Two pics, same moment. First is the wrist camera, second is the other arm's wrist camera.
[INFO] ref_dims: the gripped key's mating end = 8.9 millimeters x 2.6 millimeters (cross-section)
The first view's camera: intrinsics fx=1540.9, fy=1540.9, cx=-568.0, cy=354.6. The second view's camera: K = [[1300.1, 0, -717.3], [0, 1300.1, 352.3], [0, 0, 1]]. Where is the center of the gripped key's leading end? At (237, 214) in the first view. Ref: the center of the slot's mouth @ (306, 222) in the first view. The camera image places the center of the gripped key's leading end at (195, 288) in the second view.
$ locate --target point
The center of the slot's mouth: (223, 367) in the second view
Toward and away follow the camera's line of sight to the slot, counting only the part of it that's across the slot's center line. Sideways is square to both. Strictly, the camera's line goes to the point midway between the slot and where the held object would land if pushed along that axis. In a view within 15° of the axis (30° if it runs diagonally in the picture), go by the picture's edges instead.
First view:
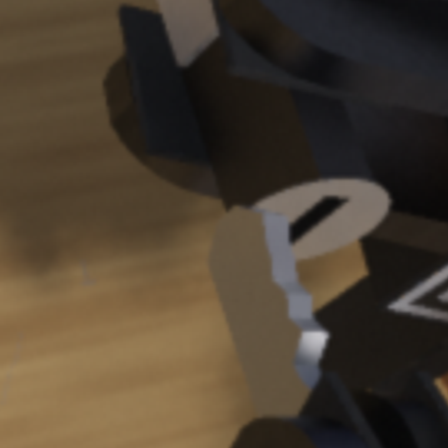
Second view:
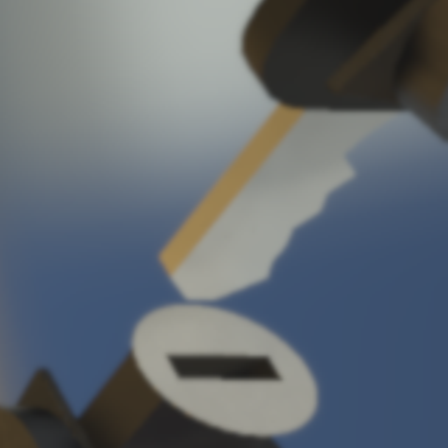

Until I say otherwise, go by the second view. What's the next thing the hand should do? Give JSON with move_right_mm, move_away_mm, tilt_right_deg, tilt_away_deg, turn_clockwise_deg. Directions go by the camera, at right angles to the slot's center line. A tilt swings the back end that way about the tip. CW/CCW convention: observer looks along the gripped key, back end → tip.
{"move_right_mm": 5.8, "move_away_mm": -6.6, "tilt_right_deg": -1, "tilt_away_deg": 1, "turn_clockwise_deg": 1}
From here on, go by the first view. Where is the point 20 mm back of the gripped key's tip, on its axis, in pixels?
(300, 392)
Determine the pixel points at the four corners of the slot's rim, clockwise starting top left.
(262, 245), (325, 194), (351, 198), (287, 248)
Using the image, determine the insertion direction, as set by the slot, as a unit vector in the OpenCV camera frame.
[-0.01, -0.87, 0.49]
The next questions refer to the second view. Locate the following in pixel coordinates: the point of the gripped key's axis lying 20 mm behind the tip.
(332, 125)
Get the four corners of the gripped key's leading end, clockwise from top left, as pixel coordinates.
(174, 278), (203, 278), (215, 299), (186, 299)
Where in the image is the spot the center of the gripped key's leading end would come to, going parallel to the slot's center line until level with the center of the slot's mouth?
(190, 294)
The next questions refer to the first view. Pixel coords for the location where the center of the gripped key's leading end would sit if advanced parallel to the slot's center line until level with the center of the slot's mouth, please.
(235, 207)
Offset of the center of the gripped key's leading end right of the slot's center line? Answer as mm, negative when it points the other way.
-5
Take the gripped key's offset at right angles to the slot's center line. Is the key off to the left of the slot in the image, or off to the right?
It's off to the left.
